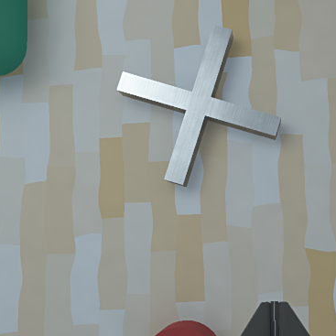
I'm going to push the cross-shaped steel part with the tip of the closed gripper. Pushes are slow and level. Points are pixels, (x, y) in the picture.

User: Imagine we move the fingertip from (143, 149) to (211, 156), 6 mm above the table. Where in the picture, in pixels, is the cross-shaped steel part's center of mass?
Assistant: (200, 106)

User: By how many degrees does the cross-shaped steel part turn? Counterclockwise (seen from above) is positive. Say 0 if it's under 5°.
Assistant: 29
